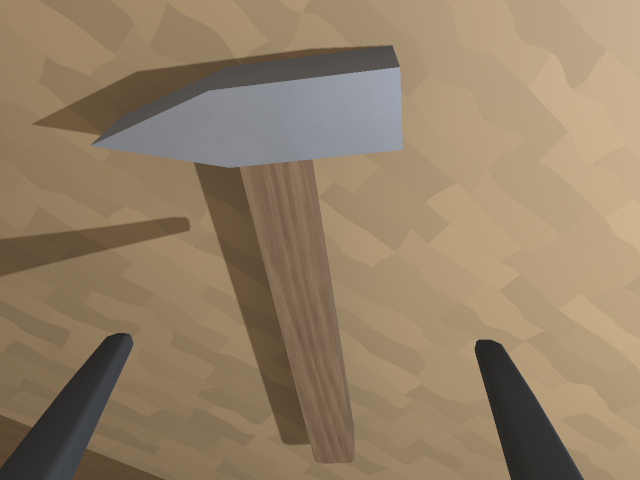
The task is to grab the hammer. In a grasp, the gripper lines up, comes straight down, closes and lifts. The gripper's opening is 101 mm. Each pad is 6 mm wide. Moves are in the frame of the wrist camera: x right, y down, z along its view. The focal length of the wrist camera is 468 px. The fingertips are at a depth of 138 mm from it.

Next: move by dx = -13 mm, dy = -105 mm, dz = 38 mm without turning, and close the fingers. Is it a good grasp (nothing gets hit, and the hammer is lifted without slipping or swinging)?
No.

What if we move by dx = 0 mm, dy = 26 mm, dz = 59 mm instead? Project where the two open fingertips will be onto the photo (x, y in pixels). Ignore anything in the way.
(188, 370) and (428, 375)

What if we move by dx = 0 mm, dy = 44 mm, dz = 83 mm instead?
(202, 394) and (416, 399)

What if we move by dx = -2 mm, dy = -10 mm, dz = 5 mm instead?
(130, 302) and (462, 306)

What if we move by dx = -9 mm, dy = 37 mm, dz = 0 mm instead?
(103, 464) and (445, 474)

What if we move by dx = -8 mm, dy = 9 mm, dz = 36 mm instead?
(150, 342) and (422, 347)

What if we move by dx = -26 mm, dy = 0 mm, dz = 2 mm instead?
(48, 338) and (384, 344)
